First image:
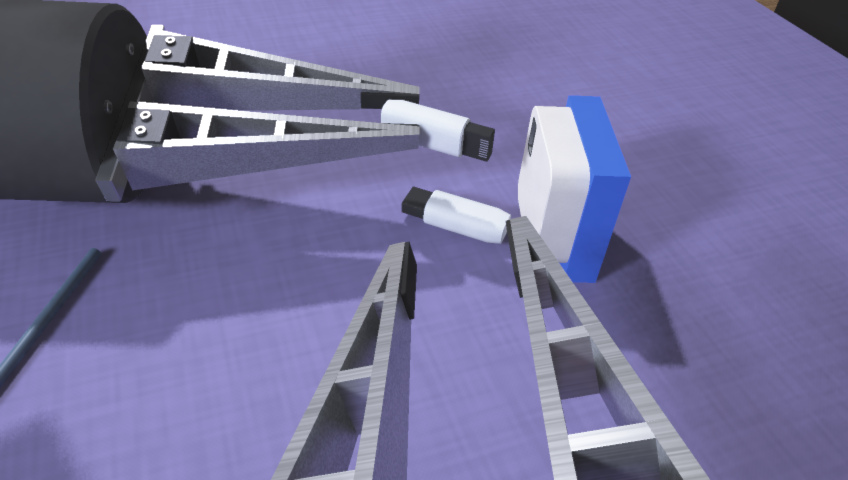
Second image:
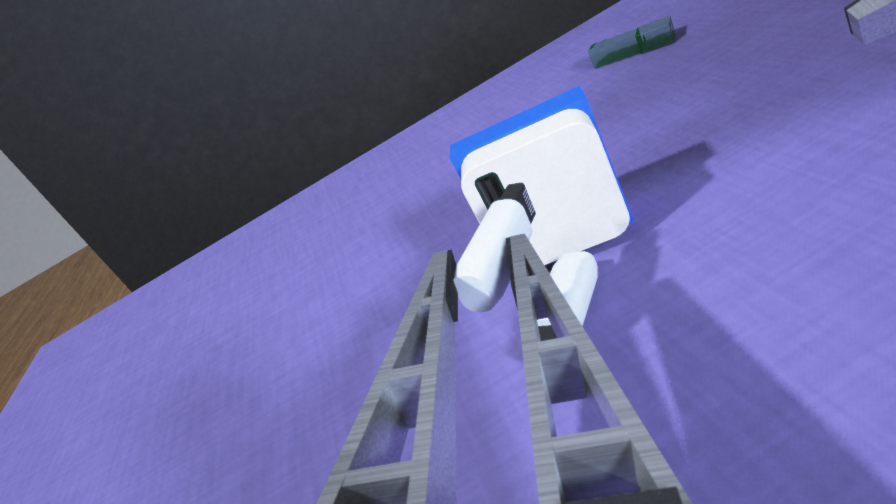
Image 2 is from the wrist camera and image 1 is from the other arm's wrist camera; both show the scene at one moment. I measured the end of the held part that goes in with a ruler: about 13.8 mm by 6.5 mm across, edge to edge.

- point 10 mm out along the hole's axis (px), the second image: [494, 205]
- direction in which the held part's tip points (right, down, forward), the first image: [0.92, 0.30, -0.24]
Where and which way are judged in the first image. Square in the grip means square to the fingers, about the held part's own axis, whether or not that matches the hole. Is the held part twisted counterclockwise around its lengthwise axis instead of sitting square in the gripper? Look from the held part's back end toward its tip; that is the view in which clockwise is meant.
yes
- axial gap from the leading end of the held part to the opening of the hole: 19 mm
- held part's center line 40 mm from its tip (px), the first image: [403, 120]
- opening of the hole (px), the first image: [532, 136]
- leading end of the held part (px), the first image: [491, 145]
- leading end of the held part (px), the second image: [521, 199]
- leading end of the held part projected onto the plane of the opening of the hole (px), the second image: [517, 176]
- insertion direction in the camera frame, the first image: [1.00, 0.03, 0.05]
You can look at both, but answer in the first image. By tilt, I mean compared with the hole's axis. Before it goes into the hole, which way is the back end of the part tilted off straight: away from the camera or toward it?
The back end is tilted 19° away from the camera.
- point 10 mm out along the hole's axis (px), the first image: [509, 136]
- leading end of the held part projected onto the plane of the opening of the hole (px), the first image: [536, 147]
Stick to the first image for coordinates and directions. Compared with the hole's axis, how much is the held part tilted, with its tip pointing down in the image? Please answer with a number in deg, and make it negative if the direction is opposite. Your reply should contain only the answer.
13
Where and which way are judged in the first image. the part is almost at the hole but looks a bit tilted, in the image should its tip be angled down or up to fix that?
its tip should be angled up.
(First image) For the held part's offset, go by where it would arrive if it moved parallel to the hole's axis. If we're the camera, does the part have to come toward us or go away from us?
away from us
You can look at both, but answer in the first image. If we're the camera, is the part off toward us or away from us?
toward us
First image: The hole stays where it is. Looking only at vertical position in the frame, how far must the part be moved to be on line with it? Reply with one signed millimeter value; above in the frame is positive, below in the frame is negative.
+4 mm
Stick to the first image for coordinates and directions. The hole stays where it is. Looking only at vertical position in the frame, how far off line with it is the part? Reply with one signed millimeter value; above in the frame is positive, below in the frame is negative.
-4 mm
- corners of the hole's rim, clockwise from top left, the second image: [476, 181], [493, 173], [509, 205], [492, 212]
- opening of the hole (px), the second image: [492, 193]
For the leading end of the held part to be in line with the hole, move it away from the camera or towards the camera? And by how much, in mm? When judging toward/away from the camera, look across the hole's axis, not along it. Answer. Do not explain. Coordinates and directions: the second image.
away, 6 mm
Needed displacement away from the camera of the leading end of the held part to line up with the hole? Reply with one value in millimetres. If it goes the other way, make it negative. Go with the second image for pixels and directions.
6
